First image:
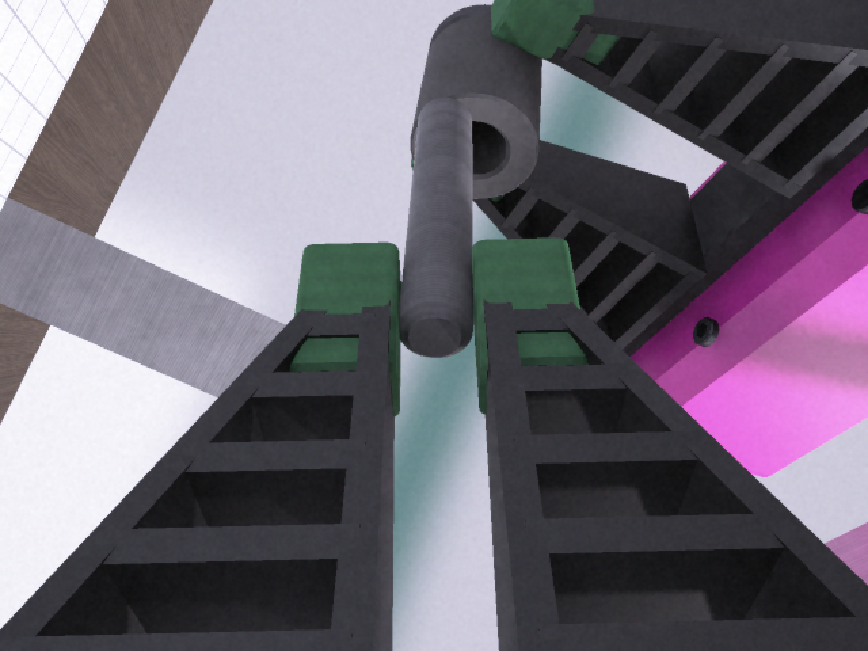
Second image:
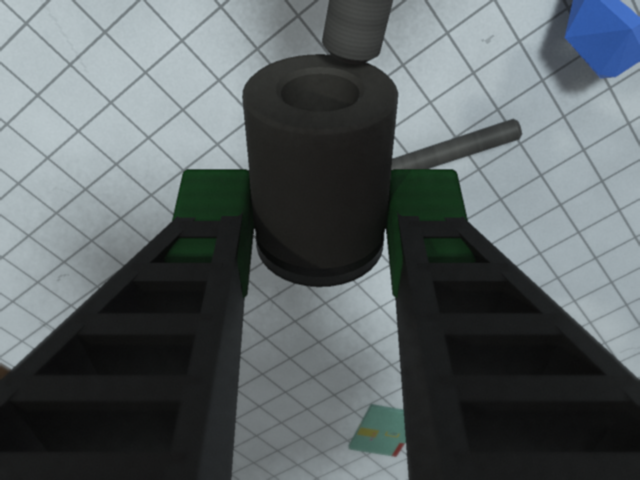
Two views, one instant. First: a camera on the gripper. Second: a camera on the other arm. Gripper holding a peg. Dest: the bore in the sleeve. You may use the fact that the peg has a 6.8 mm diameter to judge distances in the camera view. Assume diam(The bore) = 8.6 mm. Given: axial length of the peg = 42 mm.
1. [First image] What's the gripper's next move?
Swing the peg's back end 3.4 deg left and 8.8 deg away from the camera, pivoting on its tip. Shift the peg 4.2 mm right and 5.1 mm away from the camera. Then guide it straight in.
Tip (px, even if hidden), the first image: [445, 118]
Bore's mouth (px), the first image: [473, 150]
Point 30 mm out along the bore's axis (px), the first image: [452, 320]
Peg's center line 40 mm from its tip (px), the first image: [435, 323]
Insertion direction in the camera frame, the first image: [0.11, -0.75, 0.66]
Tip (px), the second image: [349, 54]
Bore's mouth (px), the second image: [320, 88]
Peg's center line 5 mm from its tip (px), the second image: [358, 11]
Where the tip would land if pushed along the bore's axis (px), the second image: [349, 63]
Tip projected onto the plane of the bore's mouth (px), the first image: [446, 113]
